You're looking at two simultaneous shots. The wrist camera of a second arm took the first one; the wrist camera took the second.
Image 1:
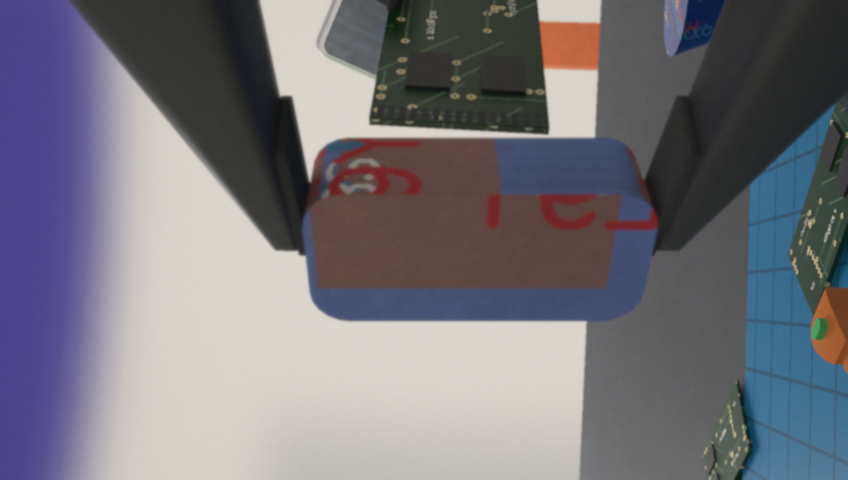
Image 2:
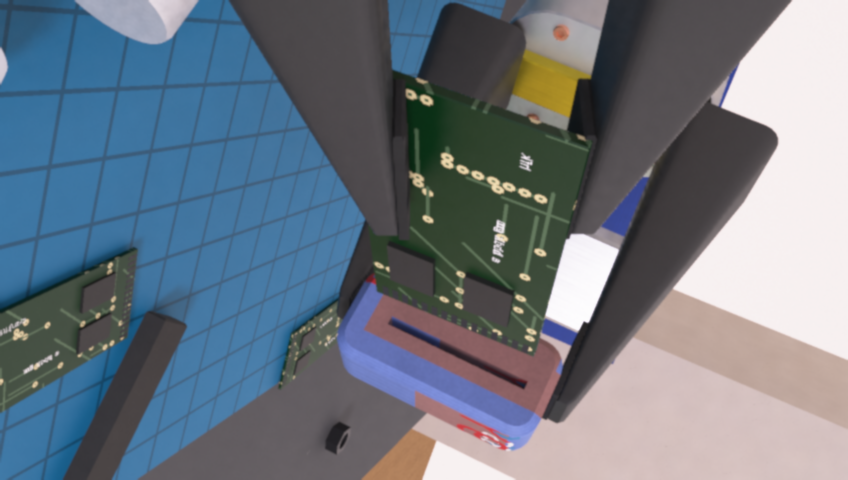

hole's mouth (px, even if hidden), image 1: (460, 196)
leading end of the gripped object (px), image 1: (458, 126)
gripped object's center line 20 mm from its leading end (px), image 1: (461, 68)
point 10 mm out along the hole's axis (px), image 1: (458, 161)
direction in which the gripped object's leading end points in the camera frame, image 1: [-0.05, 0.66, -0.74]
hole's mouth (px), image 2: (456, 352)
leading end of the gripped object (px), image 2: (455, 320)
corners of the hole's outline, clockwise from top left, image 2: (391, 316), (528, 381), (524, 389), (387, 324)
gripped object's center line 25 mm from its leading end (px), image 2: (458, 255)
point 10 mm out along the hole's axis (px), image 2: (459, 337)
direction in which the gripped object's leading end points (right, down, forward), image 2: [0.01, 0.50, 0.87]
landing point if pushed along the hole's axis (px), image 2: (450, 359)
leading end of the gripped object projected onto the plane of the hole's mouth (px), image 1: (463, 207)
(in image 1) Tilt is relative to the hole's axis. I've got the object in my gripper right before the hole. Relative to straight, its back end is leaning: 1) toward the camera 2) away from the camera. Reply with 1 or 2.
1
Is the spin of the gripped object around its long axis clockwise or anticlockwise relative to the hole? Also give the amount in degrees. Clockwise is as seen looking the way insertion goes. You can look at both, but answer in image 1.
2° anticlockwise
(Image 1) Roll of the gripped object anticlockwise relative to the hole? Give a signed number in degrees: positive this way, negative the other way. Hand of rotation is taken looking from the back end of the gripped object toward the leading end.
2
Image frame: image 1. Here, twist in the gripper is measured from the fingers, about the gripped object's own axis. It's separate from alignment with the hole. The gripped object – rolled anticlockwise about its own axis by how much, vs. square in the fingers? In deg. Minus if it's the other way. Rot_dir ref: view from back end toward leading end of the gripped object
-25
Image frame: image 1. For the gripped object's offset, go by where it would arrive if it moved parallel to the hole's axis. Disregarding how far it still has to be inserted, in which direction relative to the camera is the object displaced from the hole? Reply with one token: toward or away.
away
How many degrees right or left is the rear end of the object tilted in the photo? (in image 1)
3° right.
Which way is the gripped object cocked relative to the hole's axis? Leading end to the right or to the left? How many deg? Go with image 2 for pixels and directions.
2° right
